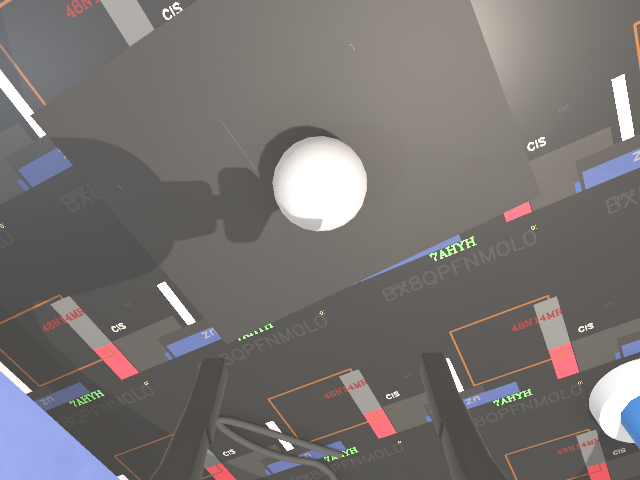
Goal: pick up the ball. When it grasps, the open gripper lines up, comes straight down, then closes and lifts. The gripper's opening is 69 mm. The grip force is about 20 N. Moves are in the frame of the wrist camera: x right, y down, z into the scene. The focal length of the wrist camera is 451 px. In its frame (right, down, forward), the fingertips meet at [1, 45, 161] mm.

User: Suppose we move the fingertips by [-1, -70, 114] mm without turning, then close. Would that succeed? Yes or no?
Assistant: No

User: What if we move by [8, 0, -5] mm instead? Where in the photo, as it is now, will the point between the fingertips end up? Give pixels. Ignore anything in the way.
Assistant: [347, 369]

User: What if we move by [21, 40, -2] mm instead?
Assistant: [383, 478]

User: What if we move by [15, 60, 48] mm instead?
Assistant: [355, 465]
